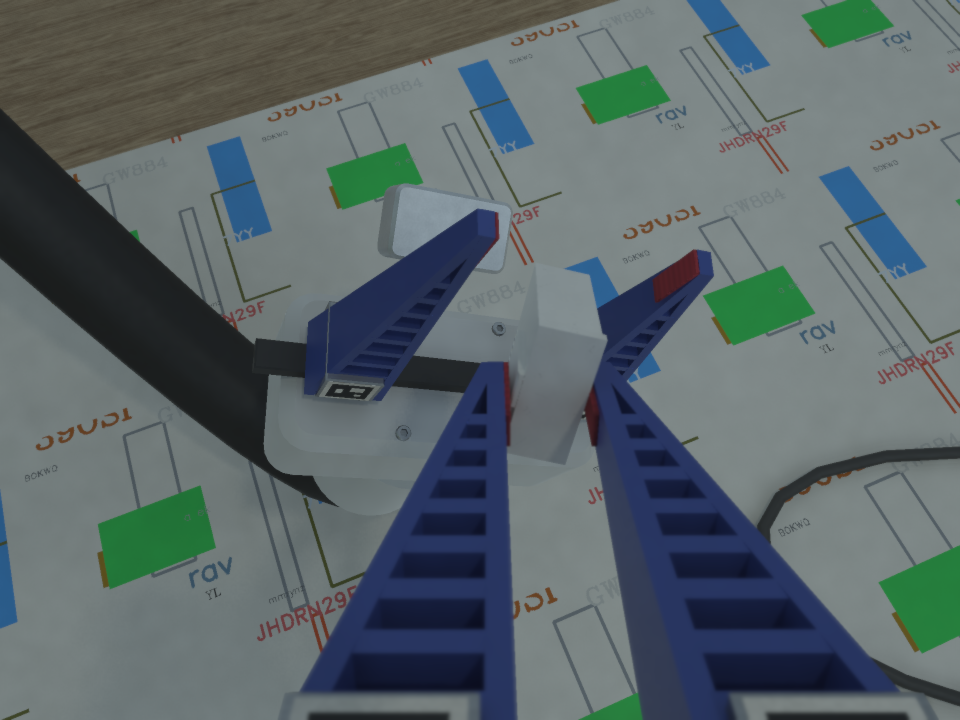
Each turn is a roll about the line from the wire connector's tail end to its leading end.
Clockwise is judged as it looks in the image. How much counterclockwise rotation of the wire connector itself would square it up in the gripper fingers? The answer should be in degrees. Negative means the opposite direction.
12.9
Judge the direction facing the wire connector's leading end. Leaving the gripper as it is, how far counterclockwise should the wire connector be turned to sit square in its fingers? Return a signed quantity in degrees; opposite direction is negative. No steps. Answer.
-12.9
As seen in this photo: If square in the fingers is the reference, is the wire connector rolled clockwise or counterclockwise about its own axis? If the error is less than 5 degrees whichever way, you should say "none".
Clockwise
